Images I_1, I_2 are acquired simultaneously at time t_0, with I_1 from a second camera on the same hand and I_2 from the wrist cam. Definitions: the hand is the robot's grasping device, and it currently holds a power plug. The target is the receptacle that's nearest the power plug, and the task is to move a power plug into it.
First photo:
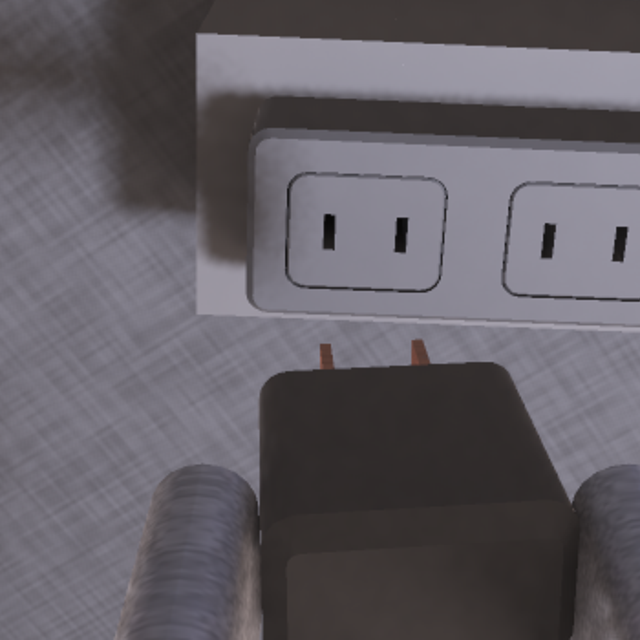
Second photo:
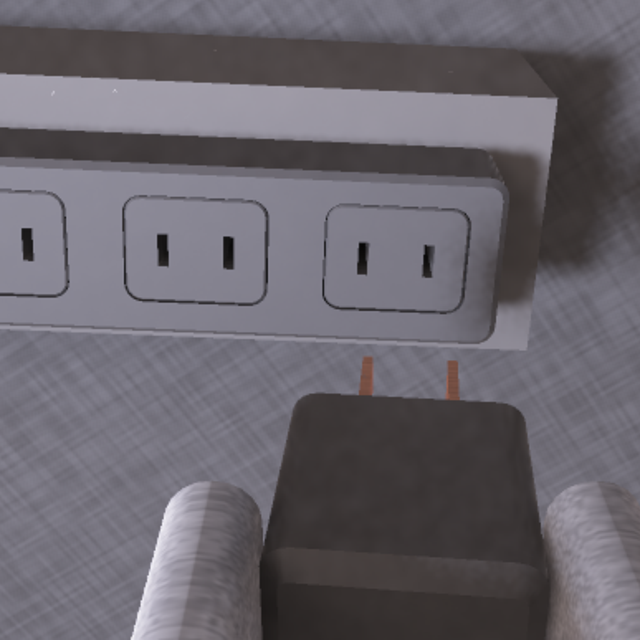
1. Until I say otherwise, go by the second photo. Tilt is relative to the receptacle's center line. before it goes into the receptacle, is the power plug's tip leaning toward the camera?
yes

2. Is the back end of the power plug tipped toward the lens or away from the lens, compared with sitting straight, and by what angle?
Away from the lens, 3°

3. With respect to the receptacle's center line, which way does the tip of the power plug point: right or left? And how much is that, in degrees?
right, 5°

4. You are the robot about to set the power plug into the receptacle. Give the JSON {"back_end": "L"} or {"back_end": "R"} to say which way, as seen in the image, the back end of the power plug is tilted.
{"back_end": "L"}

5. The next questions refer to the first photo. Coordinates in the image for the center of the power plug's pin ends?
(370, 361)

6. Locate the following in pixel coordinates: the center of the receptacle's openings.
(365, 233)

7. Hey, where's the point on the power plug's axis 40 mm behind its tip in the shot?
(415, 560)

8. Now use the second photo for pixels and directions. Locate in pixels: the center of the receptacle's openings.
(395, 260)

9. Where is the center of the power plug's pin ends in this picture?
(409, 374)

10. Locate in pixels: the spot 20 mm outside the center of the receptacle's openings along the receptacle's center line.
(402, 310)

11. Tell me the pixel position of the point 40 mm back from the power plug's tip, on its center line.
(402, 588)

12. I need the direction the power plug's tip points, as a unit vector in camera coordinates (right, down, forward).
[0.09, -0.37, 0.93]

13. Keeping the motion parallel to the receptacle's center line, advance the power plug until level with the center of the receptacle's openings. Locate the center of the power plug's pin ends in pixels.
(395, 260)

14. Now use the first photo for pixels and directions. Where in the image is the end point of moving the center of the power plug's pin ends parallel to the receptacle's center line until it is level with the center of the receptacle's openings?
(365, 233)
